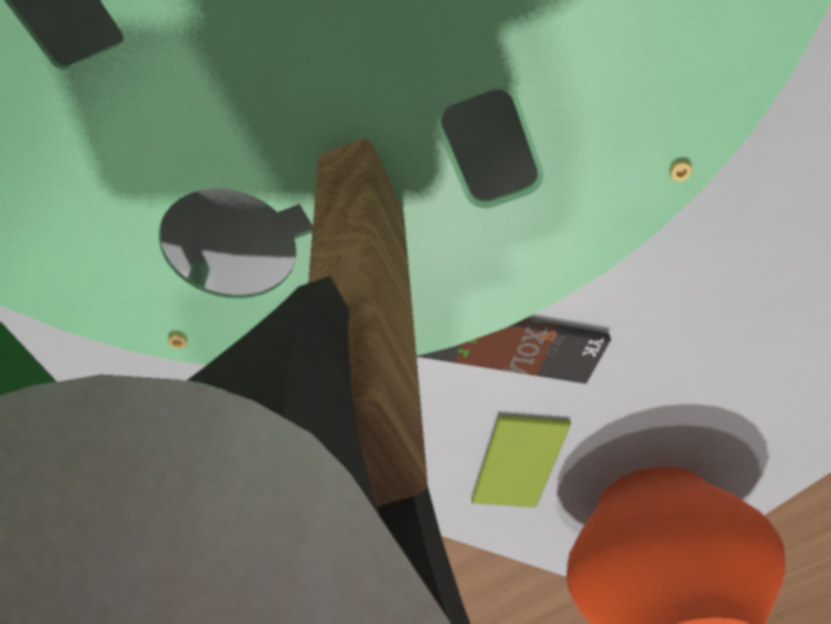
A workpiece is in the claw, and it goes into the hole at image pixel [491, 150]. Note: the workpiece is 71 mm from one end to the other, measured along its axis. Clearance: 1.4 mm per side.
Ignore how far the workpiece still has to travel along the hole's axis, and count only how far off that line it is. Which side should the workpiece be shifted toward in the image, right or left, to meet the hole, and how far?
Right, 26.3 mm
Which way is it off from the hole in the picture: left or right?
Left
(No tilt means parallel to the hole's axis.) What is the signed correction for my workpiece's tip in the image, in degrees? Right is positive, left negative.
2°
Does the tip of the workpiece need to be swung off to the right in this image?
Yes.
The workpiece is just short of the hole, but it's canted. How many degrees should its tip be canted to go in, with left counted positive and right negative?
-2°
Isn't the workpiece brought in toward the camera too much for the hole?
No
